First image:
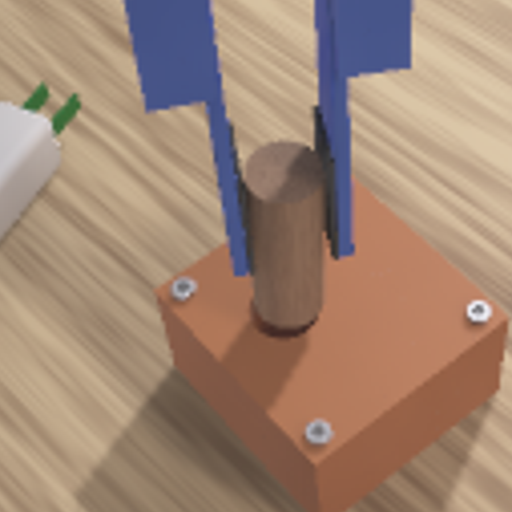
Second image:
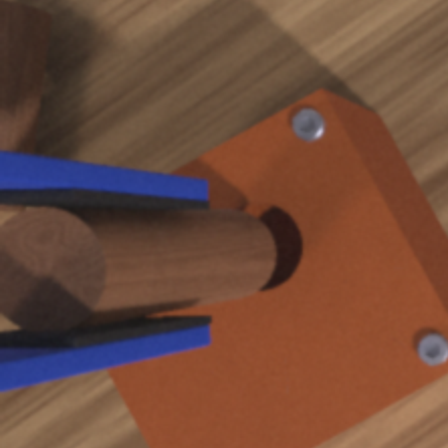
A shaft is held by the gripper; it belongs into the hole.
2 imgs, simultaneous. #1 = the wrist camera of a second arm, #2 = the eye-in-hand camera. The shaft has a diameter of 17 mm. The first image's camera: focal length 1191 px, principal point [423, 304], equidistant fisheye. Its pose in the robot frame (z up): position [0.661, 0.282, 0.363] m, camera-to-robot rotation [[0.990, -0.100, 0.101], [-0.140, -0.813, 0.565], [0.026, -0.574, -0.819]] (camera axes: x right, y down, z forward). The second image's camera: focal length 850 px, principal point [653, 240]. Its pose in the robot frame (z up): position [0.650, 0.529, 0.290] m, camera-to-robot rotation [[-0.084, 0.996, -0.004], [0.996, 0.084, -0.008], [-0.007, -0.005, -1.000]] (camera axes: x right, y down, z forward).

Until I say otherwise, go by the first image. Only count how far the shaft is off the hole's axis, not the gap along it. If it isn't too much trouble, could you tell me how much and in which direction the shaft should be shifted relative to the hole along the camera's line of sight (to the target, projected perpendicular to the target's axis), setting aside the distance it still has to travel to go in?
1.7 mm away from the camera

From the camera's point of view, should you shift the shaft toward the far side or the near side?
The far side

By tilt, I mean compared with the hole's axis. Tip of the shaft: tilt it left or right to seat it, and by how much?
Right by 2.1°

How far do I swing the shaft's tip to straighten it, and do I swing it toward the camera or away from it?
1.8°, toward the camera

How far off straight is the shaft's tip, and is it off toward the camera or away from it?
1.8°, away from the camera

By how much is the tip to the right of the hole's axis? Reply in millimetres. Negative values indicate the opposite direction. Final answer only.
+1.5

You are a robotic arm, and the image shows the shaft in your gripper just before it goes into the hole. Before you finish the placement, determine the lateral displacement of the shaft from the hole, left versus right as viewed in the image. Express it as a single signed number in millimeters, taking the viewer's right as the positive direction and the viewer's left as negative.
+1.5 mm

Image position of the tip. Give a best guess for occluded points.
[289, 297]

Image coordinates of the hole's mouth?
[284, 308]

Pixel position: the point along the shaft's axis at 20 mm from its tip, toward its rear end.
[287, 248]

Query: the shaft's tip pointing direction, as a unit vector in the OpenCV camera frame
[-0.07, 0.55, 0.83]

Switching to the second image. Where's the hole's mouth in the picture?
[258, 246]

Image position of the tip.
[231, 254]

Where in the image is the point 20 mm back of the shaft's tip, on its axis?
[167, 259]

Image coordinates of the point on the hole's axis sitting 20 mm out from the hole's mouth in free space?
[203, 246]

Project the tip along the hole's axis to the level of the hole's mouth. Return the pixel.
[249, 253]

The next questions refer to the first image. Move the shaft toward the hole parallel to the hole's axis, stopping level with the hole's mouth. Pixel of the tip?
[291, 313]
